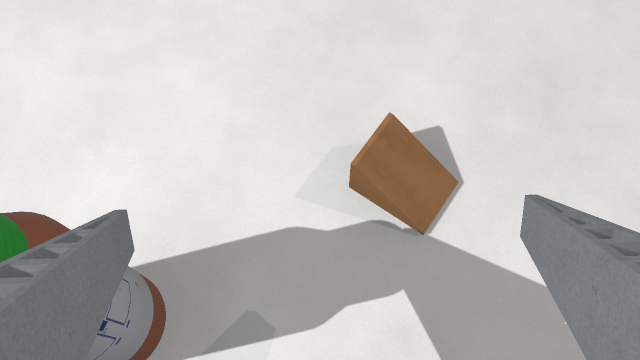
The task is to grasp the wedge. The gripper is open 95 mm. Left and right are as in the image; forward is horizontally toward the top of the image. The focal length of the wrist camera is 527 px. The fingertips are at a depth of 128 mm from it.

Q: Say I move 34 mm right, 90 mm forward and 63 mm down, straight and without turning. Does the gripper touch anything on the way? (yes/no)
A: no

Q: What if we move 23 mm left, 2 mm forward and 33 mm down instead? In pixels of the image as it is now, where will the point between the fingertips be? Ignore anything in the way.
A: [251, 250]

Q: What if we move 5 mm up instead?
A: [325, 216]
